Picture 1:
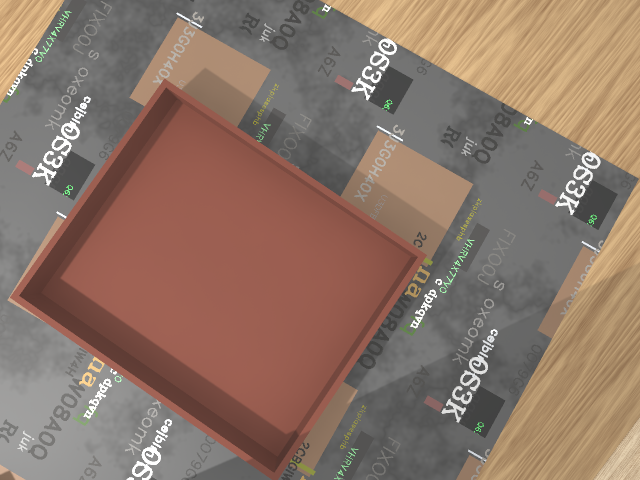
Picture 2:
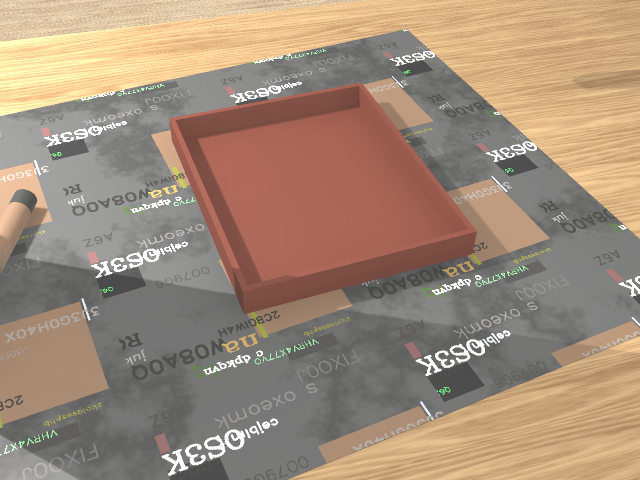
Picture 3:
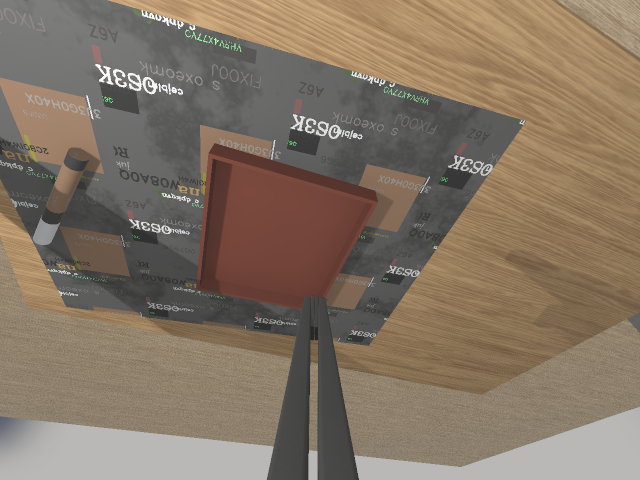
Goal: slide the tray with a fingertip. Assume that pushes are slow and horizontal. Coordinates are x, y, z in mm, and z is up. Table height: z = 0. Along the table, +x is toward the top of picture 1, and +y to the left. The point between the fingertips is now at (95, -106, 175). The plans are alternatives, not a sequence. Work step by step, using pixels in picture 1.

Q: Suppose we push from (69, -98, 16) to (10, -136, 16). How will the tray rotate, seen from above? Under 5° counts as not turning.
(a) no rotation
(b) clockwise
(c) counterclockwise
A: Center of mass: (225, 274)
Path: (53, 195) to (114, 291)
Looking along the push, its line passes 61 mm right of the center of mass.
Pushing on the right turns it counterclockwise.
Answer: c

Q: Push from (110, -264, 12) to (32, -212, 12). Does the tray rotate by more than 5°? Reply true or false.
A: Center of mass: (225, 274)
Path: (321, 133) to (238, 255)
Looking along the push, its line passes 1 mm left of the center of mass.
That leaves almost no lever to turn it.
Answer: false

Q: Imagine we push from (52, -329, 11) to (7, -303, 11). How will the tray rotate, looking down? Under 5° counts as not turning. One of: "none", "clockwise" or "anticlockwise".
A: Center of mass: (225, 274)
Path: (424, 223) to (384, 294)
Looking along the push, its line passes 94 mm left of the center of mass.
Pushing on the left turns it clockwise.
Answer: clockwise
